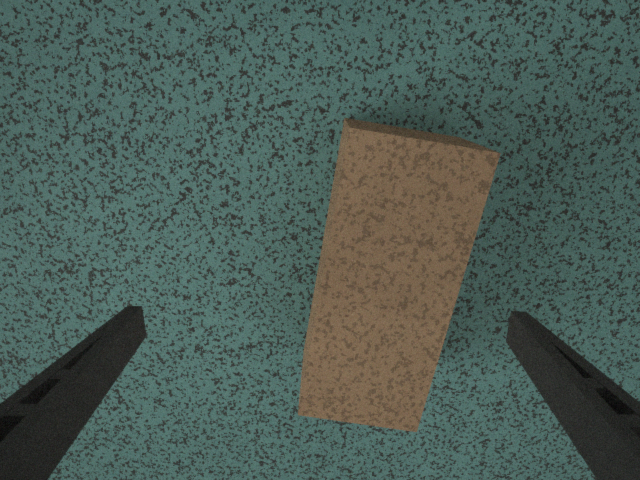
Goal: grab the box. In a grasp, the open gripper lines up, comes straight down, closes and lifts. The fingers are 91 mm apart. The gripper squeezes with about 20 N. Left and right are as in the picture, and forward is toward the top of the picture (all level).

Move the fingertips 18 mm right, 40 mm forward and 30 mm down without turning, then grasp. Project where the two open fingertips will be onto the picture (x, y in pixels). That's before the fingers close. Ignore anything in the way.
[228, 143] and [551, 146]

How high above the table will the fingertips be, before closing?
25 mm

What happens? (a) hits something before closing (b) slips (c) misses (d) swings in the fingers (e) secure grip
e

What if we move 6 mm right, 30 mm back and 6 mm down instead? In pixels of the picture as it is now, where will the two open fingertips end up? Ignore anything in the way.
[188, 403] and [507, 408]

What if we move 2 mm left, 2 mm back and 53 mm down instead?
[198, 253] and [445, 256]

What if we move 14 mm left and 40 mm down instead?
[150, 260] and [419, 263]

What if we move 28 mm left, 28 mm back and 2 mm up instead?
[50, 416] and [388, 422]

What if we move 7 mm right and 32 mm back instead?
[183, 424] and [516, 430]

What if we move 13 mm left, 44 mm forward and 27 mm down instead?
[113, 129] and [444, 132]

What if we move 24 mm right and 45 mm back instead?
[248, 461] and [569, 467]

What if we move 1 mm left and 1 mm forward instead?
[140, 316] and [505, 322]
